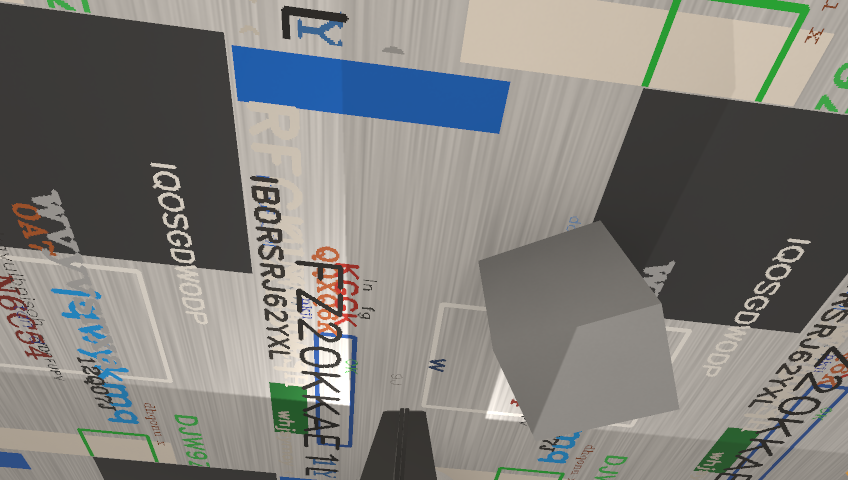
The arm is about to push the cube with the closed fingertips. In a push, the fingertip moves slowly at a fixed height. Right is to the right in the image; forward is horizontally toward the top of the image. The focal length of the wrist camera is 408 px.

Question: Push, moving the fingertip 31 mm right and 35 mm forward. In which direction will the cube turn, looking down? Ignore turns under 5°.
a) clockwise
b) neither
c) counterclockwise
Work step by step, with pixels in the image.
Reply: The push goes from [405, 421] to [524, 337].
In the image, it goes mostly right.
The center of mass is at [568, 327]. Projected to the push's height, it's at [580, 356].
The push's line passes above the center of mass.
Pushing right, above the center of mass, turns it clockwise.
Answer: a

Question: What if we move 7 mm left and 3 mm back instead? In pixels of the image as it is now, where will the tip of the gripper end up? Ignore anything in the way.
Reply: [382, 427]

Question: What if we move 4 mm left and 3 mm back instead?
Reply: [393, 428]

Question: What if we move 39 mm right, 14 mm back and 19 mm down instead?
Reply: [520, 401]

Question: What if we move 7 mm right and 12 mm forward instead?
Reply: [430, 395]

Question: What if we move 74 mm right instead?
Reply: [654, 426]
